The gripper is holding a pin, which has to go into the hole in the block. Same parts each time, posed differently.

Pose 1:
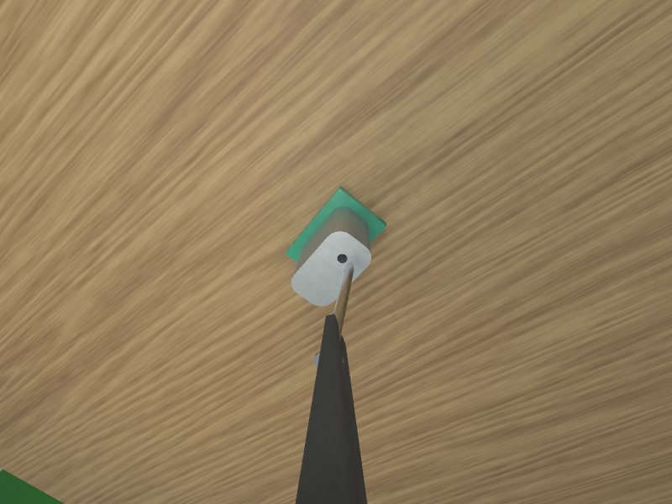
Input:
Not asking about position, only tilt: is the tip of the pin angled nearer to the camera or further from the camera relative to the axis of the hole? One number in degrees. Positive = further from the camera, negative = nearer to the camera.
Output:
-5
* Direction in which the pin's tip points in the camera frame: [0.16, -0.51, 0.84]

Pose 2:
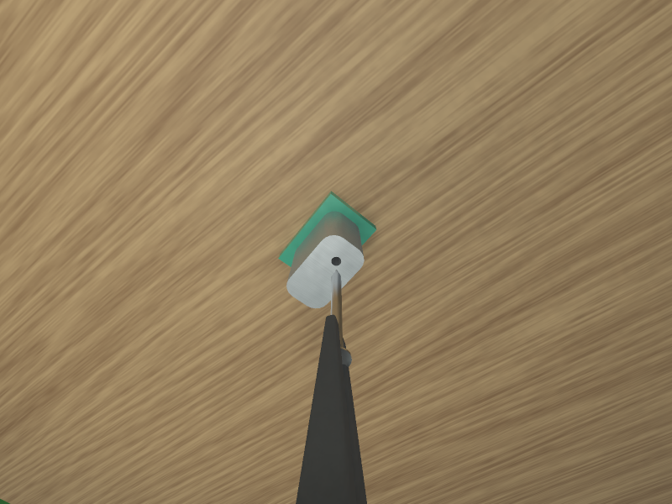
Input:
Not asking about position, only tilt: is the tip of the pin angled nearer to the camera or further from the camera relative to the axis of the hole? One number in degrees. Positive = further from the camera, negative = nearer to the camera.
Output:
0
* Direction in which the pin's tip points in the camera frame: [0.00, -0.42, 0.91]

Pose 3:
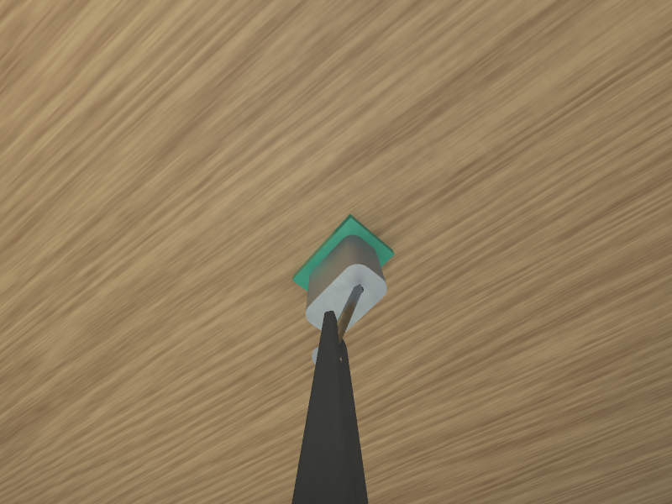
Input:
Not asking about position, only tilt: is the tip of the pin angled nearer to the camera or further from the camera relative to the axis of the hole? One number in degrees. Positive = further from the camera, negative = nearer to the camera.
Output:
9
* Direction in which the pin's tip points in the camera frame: [0.25, -0.31, 0.92]

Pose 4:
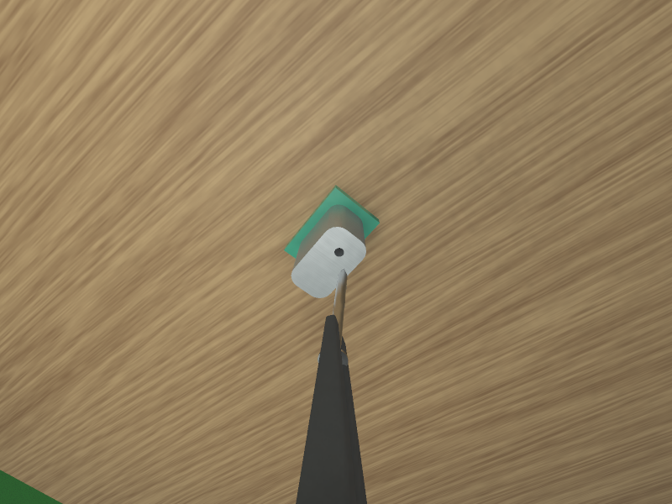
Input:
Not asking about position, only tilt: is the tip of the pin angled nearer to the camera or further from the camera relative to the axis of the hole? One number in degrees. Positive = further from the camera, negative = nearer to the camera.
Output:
-1
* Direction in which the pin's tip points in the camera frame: [0.08, -0.44, 0.89]

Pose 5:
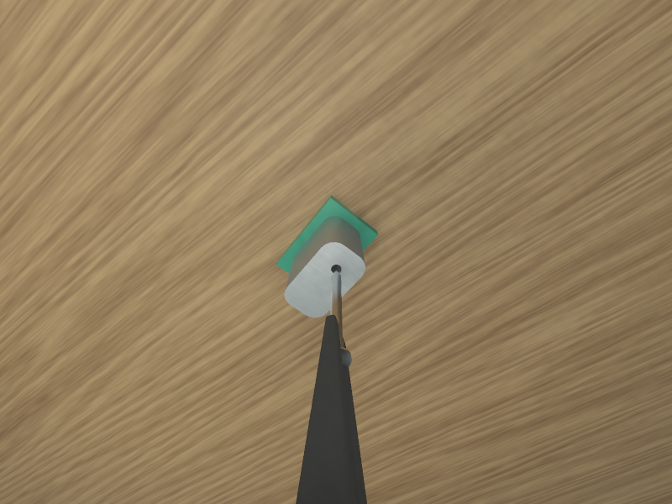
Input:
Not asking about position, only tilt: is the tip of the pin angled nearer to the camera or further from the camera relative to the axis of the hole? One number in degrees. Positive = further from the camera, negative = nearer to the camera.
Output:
0
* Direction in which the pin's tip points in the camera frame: [0.00, -0.42, 0.91]

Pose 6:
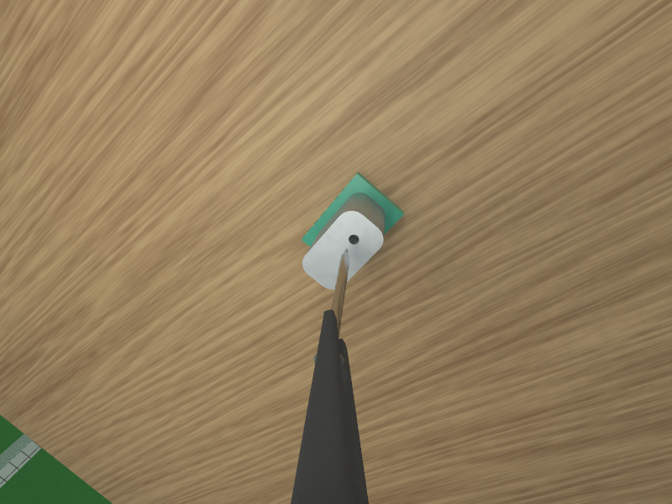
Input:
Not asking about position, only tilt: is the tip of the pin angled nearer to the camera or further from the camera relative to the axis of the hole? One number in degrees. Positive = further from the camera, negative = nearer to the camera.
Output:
-13
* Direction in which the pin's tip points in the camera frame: [0.12, -0.60, 0.79]
